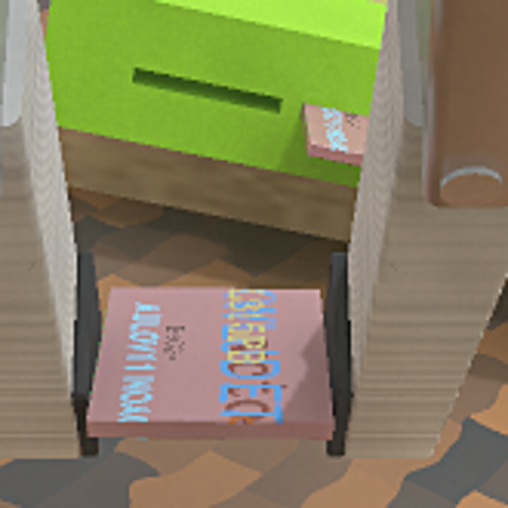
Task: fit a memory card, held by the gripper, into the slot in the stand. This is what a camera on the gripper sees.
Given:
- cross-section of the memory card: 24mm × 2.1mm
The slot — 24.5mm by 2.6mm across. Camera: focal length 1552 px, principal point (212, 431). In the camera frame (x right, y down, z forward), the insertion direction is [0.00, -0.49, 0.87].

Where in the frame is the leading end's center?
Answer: (215, 296)
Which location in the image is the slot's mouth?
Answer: (207, 90)
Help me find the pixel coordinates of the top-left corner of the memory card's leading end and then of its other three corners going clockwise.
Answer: (111, 287), (319, 288), (319, 305), (111, 303)
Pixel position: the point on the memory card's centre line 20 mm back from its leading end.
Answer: (212, 374)
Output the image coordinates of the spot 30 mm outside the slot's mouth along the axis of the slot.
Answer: (207, 151)
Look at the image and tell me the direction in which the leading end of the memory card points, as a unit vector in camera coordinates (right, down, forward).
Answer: [0.02, -0.48, 0.88]
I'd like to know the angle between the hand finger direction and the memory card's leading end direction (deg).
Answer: 54
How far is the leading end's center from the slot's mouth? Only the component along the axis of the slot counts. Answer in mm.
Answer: 82.4 mm
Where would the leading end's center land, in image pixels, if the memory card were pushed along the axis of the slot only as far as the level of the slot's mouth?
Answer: (214, 87)
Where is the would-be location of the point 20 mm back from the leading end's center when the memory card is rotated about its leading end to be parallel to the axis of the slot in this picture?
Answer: (215, 375)
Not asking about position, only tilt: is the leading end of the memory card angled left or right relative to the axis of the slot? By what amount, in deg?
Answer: 1 deg right
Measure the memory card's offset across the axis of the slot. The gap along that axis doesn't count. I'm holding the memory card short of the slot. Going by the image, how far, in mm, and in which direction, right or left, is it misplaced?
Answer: 1.1 mm, right
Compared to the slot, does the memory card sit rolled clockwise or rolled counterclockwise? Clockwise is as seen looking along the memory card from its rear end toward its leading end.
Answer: counterclockwise
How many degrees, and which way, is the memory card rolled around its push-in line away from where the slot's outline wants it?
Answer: 12° counterclockwise.
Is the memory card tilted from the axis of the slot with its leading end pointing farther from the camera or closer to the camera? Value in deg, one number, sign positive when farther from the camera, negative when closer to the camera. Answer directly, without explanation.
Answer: 0
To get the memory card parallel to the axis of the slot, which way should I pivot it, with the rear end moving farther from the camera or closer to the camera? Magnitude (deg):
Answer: 0 deg
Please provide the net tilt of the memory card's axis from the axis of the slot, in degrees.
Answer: 1
